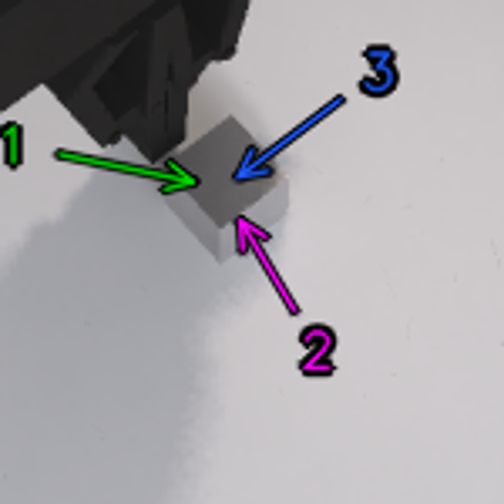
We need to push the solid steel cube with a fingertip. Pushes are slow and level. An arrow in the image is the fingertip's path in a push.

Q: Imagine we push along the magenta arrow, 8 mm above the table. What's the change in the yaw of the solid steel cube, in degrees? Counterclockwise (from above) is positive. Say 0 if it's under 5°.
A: 0
